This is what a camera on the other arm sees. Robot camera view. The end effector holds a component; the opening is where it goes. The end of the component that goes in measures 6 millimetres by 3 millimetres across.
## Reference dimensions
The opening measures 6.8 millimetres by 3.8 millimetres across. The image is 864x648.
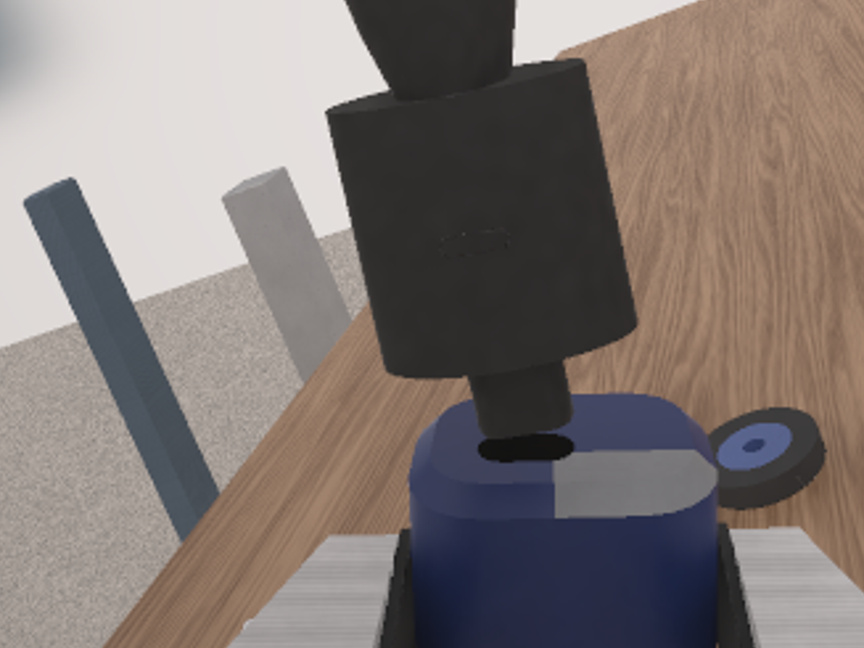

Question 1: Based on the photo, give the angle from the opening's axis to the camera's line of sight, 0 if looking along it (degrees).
62

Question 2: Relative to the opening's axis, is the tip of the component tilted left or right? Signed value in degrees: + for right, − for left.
+10

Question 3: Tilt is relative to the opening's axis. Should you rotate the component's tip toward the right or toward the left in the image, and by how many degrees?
Toward the left, 10°

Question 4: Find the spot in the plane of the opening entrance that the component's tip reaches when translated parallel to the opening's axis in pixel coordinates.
(529, 510)

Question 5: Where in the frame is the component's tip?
(527, 423)

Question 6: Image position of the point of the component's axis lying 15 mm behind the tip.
(477, 190)

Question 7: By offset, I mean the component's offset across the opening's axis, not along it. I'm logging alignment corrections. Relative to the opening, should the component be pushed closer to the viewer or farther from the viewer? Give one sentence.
It should be pushed farther from the viewer.

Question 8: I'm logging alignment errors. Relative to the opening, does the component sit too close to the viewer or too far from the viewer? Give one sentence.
It sits too close to the viewer.

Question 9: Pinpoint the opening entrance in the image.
(526, 447)

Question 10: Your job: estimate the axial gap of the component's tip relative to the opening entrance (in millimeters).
6

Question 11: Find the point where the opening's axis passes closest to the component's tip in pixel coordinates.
(524, 369)
